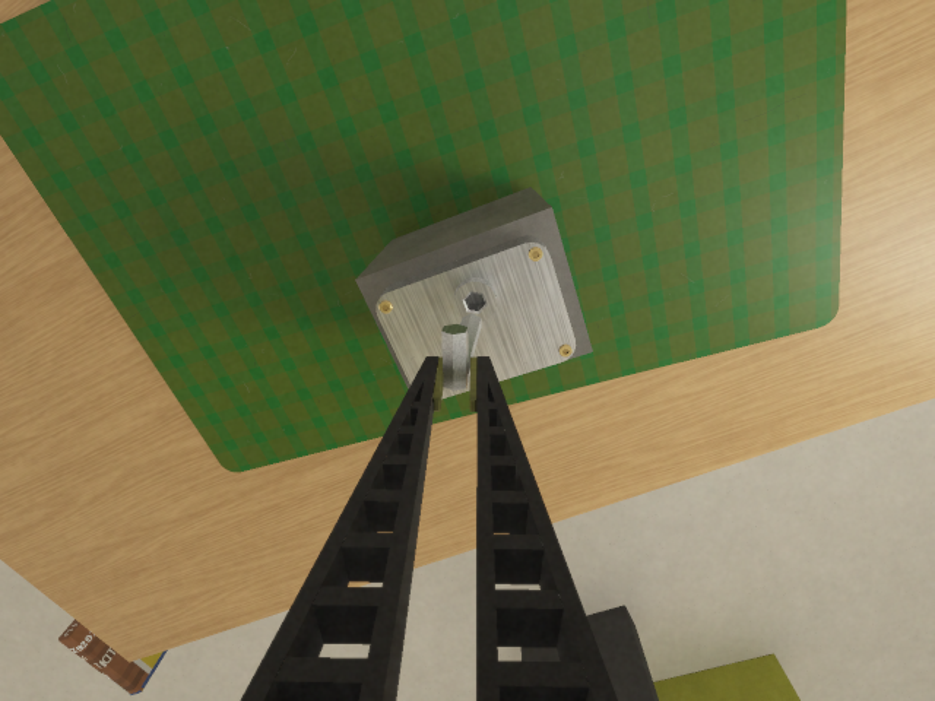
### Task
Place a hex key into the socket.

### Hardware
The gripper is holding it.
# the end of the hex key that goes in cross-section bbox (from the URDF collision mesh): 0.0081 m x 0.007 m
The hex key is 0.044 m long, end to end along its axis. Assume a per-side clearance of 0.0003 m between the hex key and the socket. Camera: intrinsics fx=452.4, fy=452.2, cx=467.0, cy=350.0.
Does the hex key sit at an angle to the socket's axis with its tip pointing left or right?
Right
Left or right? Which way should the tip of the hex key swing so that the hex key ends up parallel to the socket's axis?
Left
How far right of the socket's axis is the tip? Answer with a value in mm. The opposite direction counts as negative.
-1
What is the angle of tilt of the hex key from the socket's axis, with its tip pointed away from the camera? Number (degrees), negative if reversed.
-1
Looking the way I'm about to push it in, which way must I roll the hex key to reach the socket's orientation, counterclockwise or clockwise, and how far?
Counterclockwise, 20°.
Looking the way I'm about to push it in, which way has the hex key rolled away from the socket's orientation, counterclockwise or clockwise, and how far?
Clockwise, 20°.
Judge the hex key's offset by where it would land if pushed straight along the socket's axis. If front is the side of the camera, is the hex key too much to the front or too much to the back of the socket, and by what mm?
Too much to the back, 2 mm.
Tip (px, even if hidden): (472, 322)
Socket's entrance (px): (475, 302)
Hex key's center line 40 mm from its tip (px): (455, 372)
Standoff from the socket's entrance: 19 mm
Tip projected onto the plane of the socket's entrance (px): (473, 306)
